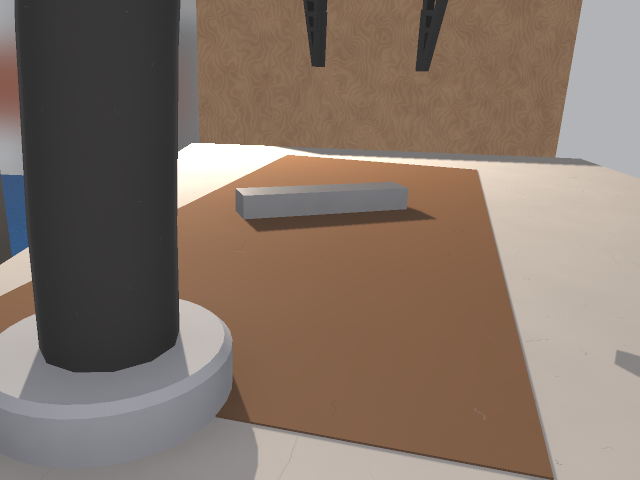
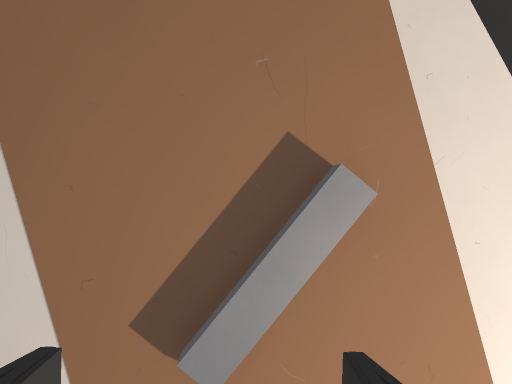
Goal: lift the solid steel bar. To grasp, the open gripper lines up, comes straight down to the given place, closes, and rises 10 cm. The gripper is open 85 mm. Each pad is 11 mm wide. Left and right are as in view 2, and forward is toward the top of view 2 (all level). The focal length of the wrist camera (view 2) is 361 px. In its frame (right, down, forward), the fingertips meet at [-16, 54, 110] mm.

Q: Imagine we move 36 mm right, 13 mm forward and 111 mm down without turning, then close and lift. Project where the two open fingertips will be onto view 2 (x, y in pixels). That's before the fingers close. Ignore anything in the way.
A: [212, 254] and [349, 257]

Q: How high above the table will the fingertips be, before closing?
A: 10 mm

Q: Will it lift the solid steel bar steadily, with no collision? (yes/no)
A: no

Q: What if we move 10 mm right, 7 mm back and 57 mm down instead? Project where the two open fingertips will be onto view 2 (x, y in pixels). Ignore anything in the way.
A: [146, 319] and [329, 323]

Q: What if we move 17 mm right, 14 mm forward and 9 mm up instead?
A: [110, 330] and [410, 335]
